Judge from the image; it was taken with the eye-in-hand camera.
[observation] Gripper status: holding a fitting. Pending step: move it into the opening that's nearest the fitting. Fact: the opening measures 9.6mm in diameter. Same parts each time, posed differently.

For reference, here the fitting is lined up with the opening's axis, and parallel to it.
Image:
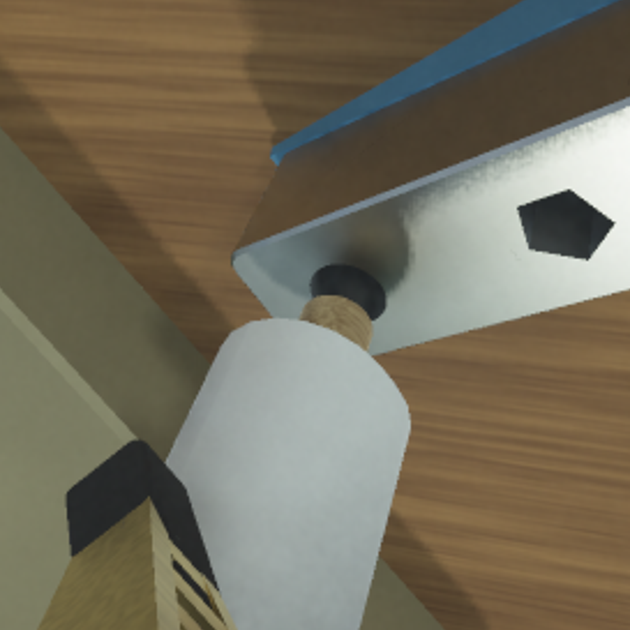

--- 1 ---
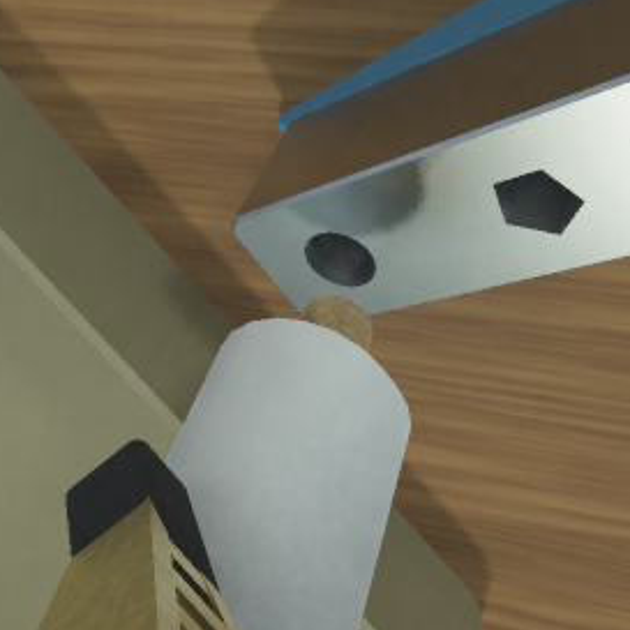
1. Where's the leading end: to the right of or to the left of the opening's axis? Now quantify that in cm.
right, 0.28 cm
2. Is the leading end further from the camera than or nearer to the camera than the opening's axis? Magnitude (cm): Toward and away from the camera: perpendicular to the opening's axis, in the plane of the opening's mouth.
nearer, 0.32 cm
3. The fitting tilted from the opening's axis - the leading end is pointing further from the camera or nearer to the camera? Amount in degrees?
further, 5°
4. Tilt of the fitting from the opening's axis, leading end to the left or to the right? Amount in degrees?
left, 2°
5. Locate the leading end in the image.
(337, 320)

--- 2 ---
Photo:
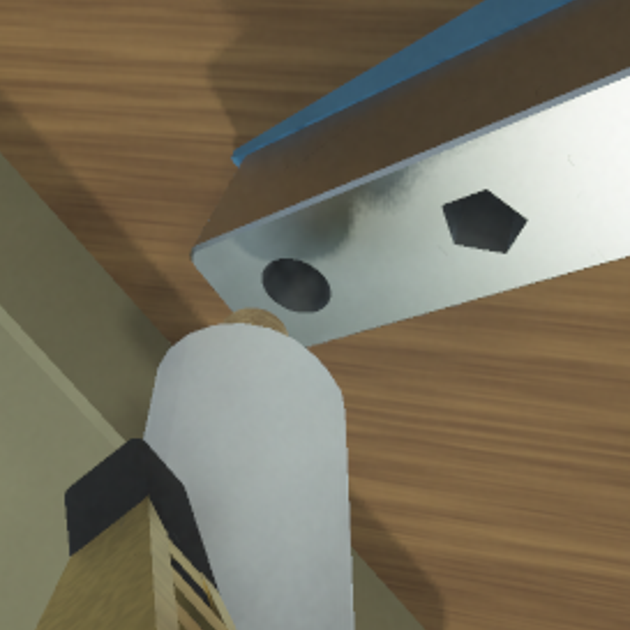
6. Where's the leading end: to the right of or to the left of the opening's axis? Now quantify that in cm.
left, 0.24 cm
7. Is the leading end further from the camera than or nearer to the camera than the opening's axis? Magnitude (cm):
nearer, 0.07 cm
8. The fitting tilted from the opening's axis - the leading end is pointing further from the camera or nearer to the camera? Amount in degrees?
further, 11°
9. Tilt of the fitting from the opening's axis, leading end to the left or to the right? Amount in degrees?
left, 12°
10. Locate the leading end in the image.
(254, 333)

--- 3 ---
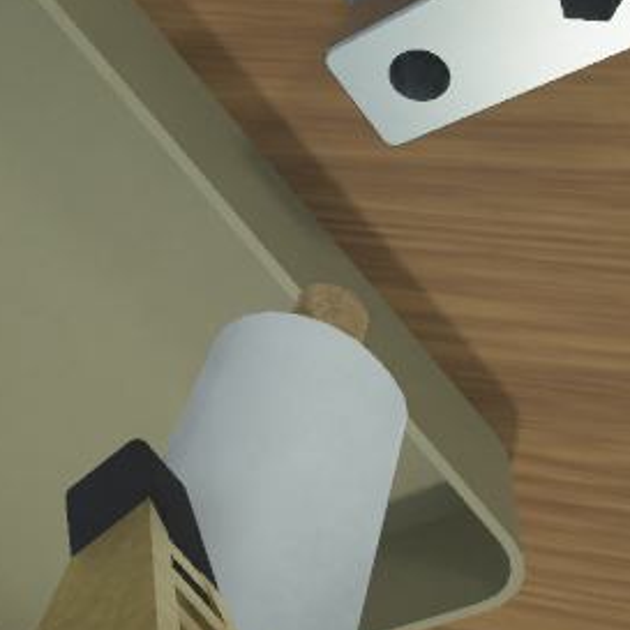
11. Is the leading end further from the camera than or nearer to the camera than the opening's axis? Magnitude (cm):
further, 0.14 cm
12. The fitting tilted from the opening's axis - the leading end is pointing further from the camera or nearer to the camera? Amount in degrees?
nearer, 2°
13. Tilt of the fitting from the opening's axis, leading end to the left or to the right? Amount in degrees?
left, 1°
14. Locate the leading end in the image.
(332, 308)
